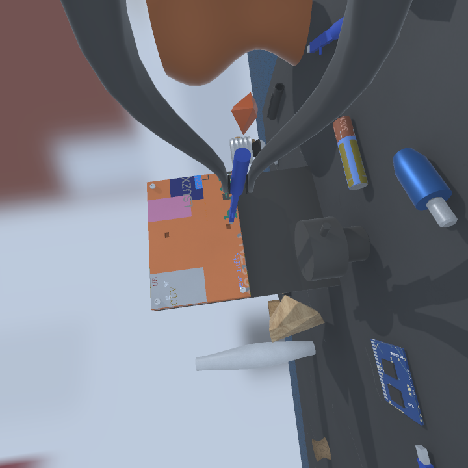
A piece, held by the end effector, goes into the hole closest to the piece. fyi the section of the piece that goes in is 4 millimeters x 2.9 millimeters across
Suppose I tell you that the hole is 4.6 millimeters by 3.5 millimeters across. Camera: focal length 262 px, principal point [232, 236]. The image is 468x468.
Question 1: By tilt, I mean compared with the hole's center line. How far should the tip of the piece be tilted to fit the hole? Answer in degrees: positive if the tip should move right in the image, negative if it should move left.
+6°

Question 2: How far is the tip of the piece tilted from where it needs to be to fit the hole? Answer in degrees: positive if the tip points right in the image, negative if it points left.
-6°

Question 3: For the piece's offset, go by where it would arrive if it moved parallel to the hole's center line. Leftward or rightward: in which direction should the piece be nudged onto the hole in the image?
Leftward

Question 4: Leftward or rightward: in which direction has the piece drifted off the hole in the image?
Rightward

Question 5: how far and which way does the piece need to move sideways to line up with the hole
2 mm left

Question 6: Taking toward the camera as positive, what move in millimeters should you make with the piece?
-3 mm
